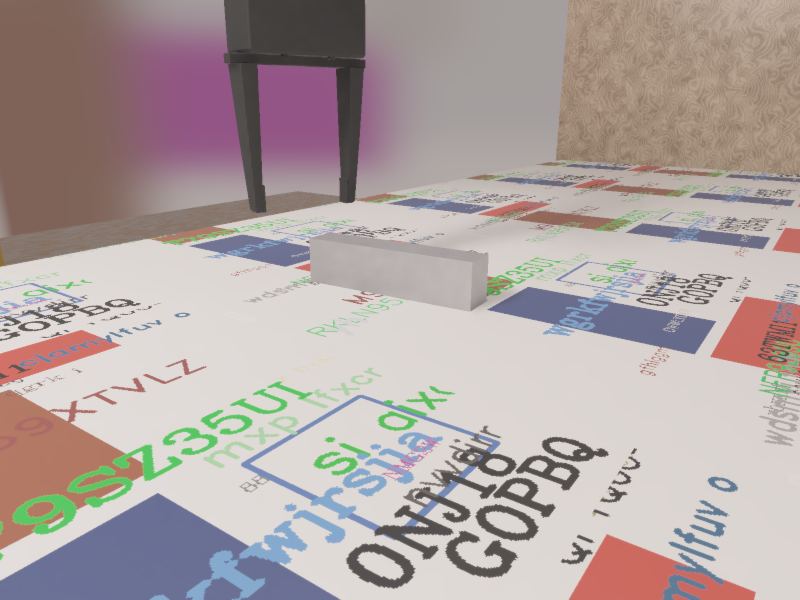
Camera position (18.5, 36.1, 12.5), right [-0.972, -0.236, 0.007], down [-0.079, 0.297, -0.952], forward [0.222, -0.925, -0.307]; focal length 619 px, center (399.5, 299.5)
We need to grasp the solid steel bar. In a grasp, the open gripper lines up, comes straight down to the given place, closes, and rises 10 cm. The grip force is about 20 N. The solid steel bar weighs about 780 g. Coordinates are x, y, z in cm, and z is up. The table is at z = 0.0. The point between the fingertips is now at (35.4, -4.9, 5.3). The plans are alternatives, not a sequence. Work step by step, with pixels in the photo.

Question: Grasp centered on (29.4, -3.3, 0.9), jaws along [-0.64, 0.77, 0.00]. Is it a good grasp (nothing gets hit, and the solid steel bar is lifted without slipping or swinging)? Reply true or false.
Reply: Open fingertips: (361, 266) and (400, 289)
Their height above the table: 0.9 cm
Way in: a finger hits the solid steel bar at (358, 237).
Answer: false

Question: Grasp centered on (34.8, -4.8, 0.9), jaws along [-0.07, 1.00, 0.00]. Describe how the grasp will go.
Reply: Open fingertips: (299, 278) and (325, 256)
Their height above the table: 0.9 cm
Way in: clear.
The fingers overlap it by 2.2 cm from their tips.
They meet a corner or a slope.
That's too steep for friction to hold.
Answer: It slips out as the fingers close.

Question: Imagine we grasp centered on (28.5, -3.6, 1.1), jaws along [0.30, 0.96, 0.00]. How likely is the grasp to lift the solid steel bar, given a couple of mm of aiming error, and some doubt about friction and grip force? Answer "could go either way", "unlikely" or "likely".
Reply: Open fingertips: (367, 286) and (416, 265)
Their height above the table: 1.1 cm
Way in: clear.
The fingers overlap it by 2.1 cm from their tips.
Width at the pads: 2.4 cm
Once gripped, the pads press on it head-on.
Weight: about 780 g
Center of mass: (394, 268), 0.2 cm horizontally from the middle of where it's gripped
The pads can hold that.
Answer: likely

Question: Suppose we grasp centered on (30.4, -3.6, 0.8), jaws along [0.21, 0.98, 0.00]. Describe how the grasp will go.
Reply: Open fingertips: (343, 288) and (387, 266)
Their height above the table: 0.8 cm
Way in: clear.
The fingers overlap it by 2.4 cm from their tips.
Width at the pads: 2.4 cm
Once gripped, the pads press on it head-on.
Weight: about 780 g
Center of mass: (394, 268), 2.0 cm horizontally from the middle of where it's gripped
The pads can hold that.
Answer: It's held firmly, and lifts cleanly.

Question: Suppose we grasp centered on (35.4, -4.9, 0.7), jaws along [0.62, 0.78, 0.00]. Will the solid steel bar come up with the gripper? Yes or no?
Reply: Open fingertips: (267, 276) and (344, 263)
Their height above the table: 0.7 cm
Way in: clear.
The fingers overlap it by 2.5 cm from their tips.
They only catch its edge, so the first finger pushes it aside.
Answer: No

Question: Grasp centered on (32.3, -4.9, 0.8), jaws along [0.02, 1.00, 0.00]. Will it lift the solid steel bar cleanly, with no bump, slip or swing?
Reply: Open fingertips: (331, 283) and (361, 260)
Their height above the table: 0.8 cm
Way in: clear.
The fingers overlap it by 2.4 cm from their tips.
Width at the pads: 2.8 cm
Once gripped, the pads press on it about 15° from head-on.
Weight: about 780 g
Center of mass: (394, 268), 4.0 cm horizontally from the middle of where it's gripped
That's more twist than the pads can resist.
Answer: No.

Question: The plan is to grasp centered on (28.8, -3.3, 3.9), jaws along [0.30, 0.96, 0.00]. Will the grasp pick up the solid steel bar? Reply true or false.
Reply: Open fingertips: (361, 244) and (412, 227)
Their height above the table: 3.9 cm
Way in: clear.
Between the pads: nothing. They close 0.7 cm short of it.
Answer: false

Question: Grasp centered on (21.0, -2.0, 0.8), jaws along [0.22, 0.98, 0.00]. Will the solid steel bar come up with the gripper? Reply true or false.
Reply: Open fingertips: (485, 309) and (516, 282)
Their height above the table: 0.8 cm
Way in: clear.
Between the pads: nothing. They close 0.7 cm to the side of it.
Answer: false
